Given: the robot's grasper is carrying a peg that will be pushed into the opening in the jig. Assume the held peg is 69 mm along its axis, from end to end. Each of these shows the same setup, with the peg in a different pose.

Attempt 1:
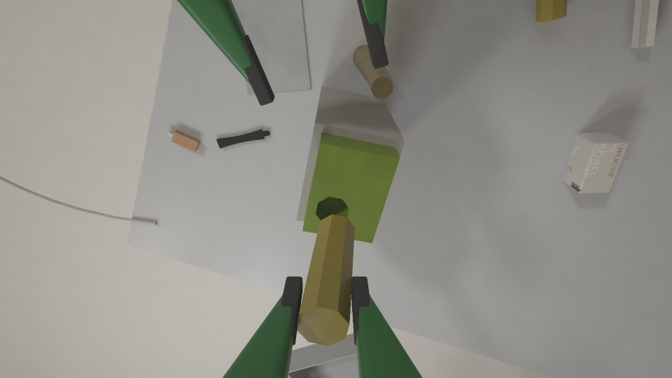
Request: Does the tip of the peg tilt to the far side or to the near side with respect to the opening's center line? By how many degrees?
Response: 1° to the far side
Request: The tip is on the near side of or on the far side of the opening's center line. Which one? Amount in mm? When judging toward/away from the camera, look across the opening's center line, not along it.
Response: 5.4 mm to the near side
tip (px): [336, 230]
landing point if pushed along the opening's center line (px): [336, 204]

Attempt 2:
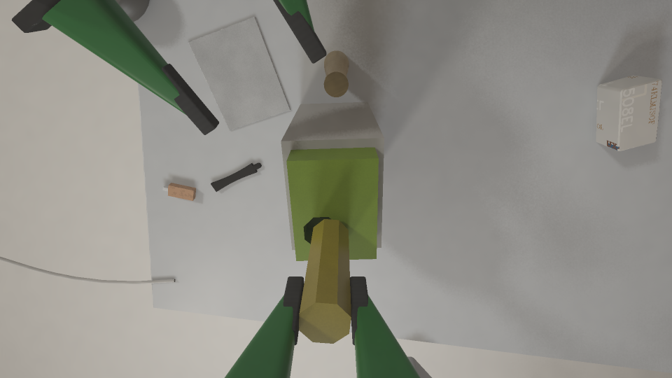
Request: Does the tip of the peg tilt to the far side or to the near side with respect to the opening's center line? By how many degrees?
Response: 2° to the far side
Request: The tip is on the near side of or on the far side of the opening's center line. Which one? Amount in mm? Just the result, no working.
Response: 0.3 mm to the near side
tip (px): [330, 234]
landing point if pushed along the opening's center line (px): [330, 232]

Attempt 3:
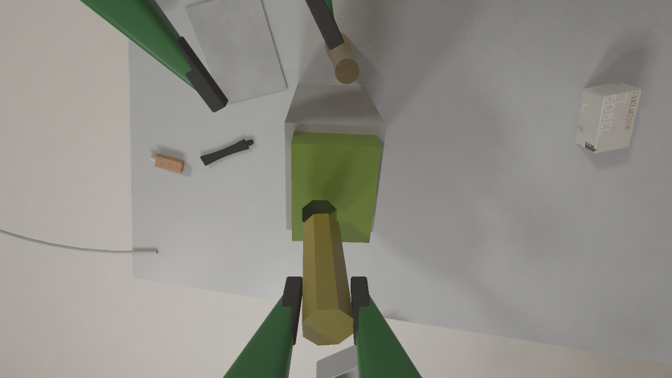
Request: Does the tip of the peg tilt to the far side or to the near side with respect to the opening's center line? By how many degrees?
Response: 0°
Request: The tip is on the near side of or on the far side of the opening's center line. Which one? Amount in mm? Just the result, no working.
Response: 1.7 mm to the far side
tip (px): [321, 228]
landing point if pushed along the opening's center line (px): [321, 217]

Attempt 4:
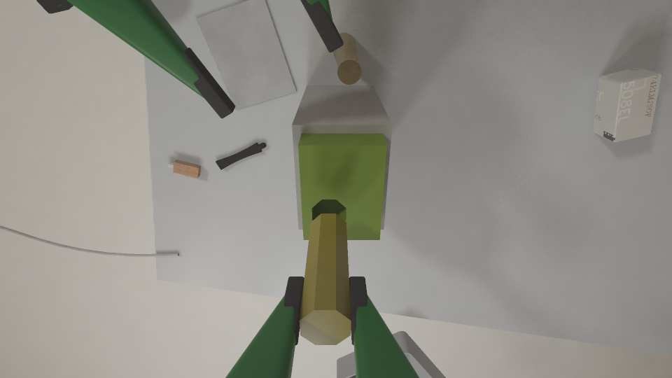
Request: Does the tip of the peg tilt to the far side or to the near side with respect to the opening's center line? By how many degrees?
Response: 0°
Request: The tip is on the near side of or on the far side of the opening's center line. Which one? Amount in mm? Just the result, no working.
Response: 0.0 mm
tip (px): [328, 228]
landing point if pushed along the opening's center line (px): [329, 214]

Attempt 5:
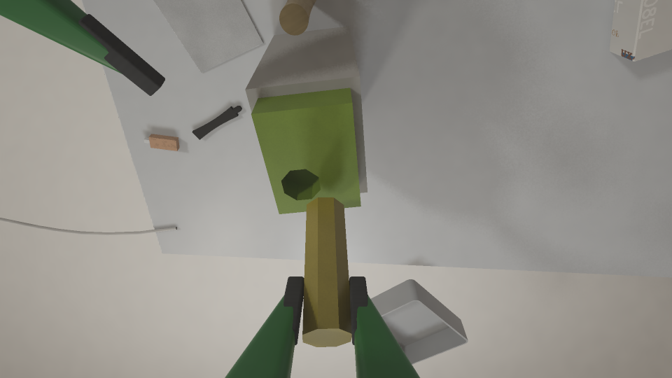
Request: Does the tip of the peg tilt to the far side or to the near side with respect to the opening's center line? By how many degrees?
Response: 9° to the near side
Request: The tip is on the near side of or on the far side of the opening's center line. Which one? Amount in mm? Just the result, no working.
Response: 7.5 mm to the far side
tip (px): [325, 209]
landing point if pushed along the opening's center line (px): [325, 197]

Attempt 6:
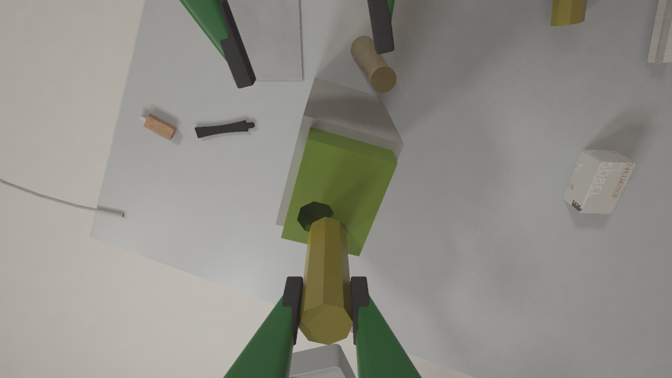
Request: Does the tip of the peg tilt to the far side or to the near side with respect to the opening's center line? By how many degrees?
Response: 4° to the far side
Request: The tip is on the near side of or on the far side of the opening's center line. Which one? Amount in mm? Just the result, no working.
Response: 7.8 mm to the far side
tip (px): [327, 233]
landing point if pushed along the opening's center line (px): [327, 229]

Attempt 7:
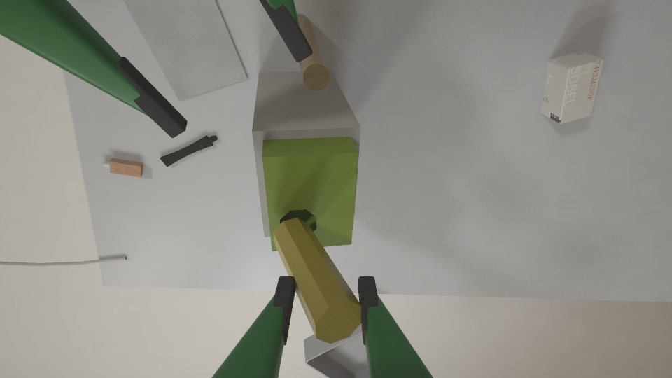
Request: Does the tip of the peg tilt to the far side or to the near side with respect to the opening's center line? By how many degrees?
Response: 8° to the far side
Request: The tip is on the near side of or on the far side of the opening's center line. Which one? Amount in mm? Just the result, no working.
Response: 2.2 mm to the far side
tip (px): [291, 234]
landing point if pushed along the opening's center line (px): [291, 227]

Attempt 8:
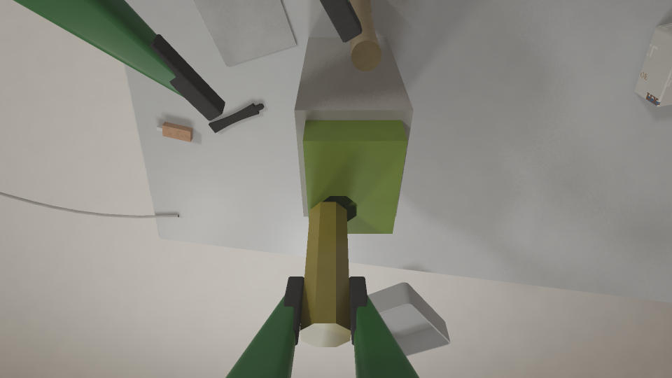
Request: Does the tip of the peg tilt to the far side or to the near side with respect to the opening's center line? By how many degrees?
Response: 0°
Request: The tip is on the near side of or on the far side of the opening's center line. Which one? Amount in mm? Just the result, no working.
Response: 3.4 mm to the far side
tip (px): [328, 215]
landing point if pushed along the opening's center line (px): [328, 214]
